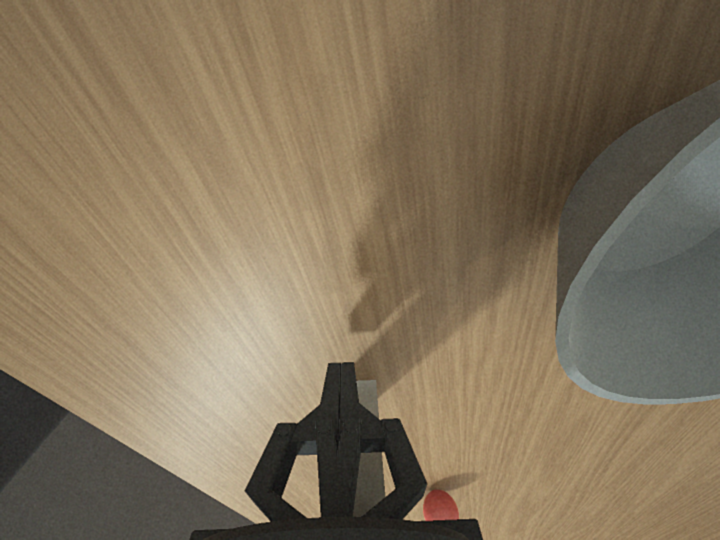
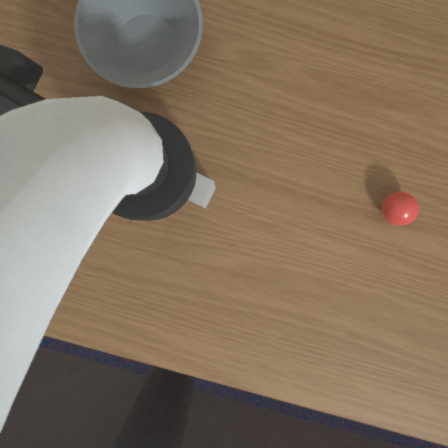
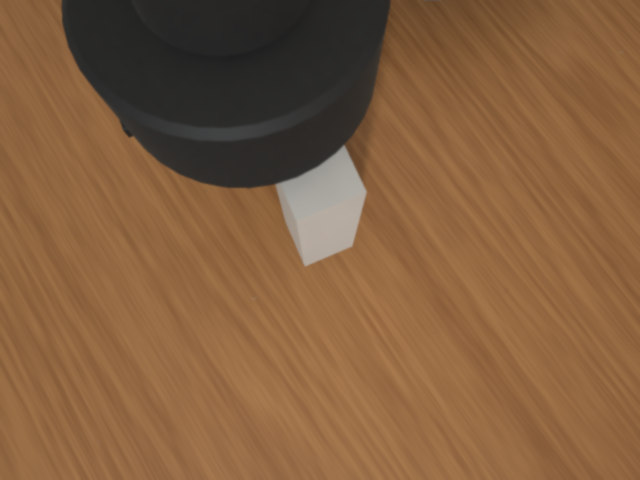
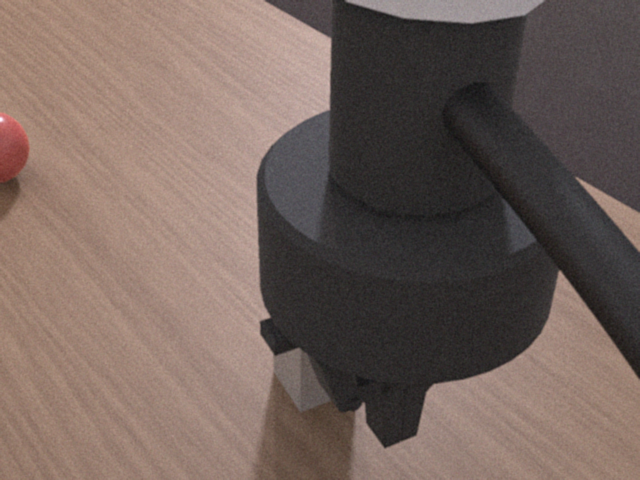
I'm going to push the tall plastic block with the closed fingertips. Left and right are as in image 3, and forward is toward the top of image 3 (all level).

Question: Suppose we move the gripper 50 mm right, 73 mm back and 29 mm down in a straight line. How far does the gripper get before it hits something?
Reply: About 1 mm
